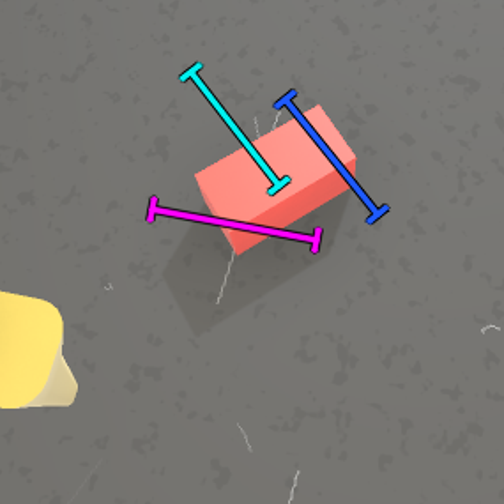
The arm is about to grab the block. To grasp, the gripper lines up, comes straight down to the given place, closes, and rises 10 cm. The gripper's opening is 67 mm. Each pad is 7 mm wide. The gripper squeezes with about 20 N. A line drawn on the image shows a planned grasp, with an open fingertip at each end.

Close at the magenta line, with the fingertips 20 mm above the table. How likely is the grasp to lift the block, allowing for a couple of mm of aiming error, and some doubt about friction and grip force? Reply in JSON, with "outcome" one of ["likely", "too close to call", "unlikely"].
{"outcome": "unlikely"}
